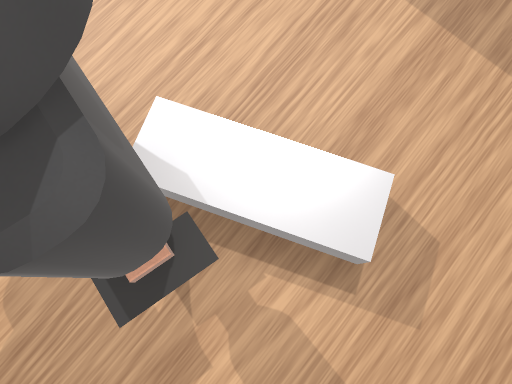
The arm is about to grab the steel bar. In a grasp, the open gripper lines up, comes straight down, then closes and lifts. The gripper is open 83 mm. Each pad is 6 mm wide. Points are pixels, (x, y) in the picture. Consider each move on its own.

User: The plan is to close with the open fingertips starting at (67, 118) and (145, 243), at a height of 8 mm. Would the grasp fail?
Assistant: Yes

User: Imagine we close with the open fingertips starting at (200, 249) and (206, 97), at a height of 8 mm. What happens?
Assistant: It swings in the fingers, since they grip too far from its center of mass.

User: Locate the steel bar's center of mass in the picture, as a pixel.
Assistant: (257, 180)

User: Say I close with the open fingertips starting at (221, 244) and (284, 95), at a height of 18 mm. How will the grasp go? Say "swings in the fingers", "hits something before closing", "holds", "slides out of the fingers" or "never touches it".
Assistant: holds

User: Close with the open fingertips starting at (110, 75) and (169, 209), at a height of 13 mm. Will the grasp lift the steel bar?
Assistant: No.

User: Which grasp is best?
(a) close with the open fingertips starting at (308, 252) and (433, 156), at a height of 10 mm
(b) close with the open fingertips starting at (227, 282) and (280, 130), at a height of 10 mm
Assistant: (b)

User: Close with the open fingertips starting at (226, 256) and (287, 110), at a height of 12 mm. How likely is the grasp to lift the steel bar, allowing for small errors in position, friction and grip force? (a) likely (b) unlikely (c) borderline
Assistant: a

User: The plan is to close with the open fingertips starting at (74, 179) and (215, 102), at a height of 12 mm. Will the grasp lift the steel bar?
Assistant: No.

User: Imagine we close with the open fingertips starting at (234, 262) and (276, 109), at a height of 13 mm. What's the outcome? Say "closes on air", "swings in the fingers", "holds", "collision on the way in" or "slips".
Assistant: holds

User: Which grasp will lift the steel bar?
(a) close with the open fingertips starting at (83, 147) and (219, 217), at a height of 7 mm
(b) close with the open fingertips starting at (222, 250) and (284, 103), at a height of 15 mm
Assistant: (b)
